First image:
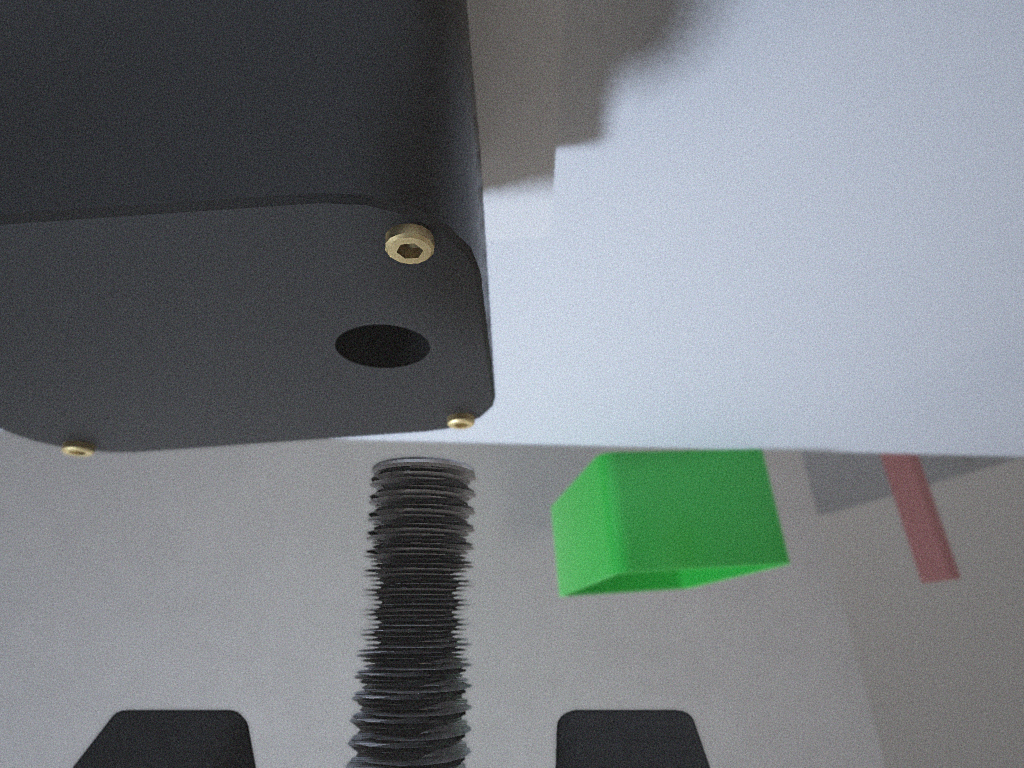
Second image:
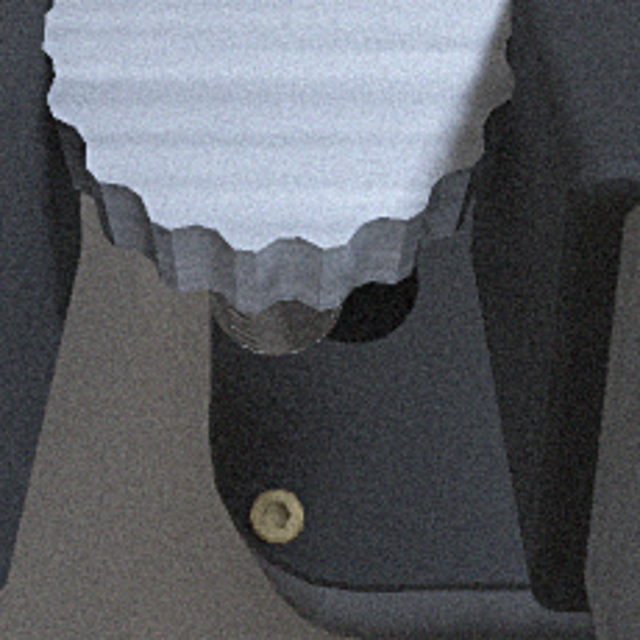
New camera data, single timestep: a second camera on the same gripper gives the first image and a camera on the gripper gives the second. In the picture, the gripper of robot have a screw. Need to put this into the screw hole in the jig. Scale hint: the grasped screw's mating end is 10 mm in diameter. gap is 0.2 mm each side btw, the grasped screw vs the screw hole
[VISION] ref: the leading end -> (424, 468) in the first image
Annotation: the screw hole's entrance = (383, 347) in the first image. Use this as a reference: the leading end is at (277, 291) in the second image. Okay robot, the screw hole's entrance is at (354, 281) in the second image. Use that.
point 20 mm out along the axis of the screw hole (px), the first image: (379, 527)
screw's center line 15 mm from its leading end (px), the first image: (415, 641)
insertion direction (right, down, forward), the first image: [-0.07, -0.92, 0.39]
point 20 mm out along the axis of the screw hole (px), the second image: (347, 202)
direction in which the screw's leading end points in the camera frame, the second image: [0.01, 0.46, 0.89]
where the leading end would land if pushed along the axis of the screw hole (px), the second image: (290, 345)
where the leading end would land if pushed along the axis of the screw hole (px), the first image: (422, 321)

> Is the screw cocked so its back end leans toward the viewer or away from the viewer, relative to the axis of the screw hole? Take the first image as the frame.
away

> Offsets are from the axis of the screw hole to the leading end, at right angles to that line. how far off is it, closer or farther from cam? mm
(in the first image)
closer, 6 mm

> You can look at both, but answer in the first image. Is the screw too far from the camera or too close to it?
Too close to the camera, by 6 mm.

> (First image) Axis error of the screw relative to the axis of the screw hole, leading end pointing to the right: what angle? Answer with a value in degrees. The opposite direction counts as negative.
3.4

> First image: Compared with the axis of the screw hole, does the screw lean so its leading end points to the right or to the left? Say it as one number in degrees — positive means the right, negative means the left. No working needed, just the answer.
3.4
